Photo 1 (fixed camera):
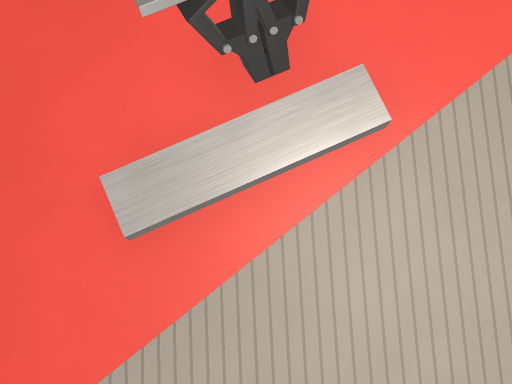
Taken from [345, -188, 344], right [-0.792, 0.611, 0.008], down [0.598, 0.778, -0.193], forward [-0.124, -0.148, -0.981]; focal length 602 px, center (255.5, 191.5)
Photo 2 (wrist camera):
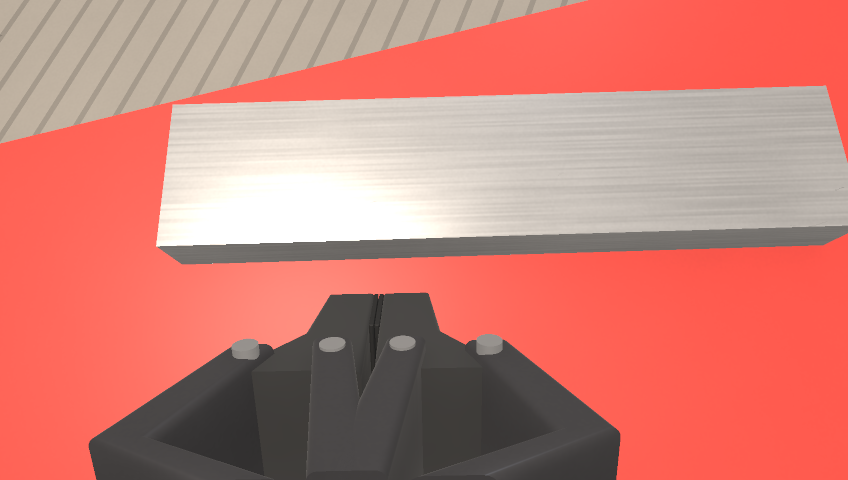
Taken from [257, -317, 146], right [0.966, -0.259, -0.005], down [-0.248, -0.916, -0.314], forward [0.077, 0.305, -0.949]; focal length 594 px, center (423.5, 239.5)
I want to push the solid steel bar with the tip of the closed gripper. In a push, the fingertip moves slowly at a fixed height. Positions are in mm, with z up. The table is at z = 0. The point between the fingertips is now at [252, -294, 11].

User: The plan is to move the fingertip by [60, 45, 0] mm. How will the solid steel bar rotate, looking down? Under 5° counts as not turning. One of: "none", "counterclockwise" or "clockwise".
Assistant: none
